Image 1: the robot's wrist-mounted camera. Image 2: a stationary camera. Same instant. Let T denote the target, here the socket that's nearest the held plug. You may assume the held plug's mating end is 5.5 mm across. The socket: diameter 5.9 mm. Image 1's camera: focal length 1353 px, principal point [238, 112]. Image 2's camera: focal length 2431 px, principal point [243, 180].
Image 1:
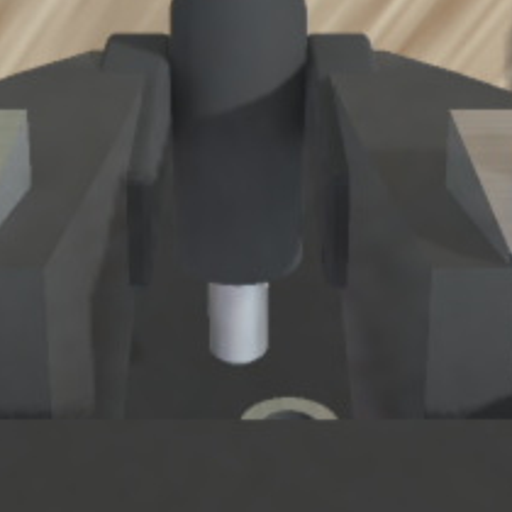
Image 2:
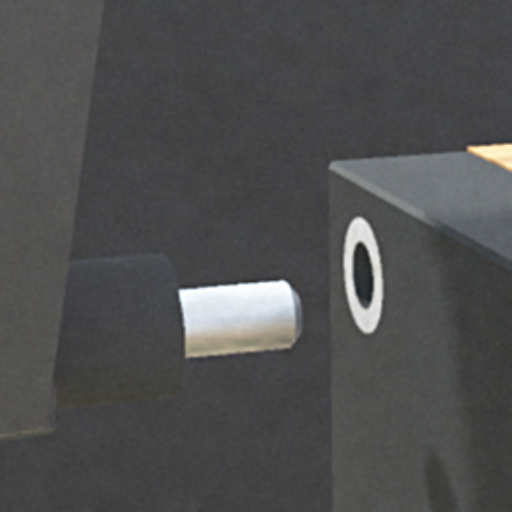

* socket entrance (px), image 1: [289, 428]
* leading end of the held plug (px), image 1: [238, 352]
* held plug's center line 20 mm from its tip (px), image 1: [238, 165]
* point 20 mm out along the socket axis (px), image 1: [293, 248]
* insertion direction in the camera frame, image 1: [0.00, 0.91, 0.41]
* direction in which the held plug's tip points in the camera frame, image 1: [0.00, 0.91, 0.41]
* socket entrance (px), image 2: [363, 275]
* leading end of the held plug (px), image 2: [295, 313]
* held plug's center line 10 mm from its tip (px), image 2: [178, 324]
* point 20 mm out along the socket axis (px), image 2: [136, 294]
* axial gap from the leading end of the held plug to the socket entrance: 7.7 mm
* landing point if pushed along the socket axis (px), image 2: [382, 305]
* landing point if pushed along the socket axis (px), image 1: [238, 419]
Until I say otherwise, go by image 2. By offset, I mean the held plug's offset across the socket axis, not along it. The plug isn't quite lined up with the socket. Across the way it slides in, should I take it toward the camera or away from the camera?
away
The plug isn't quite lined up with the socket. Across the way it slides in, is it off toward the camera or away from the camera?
toward
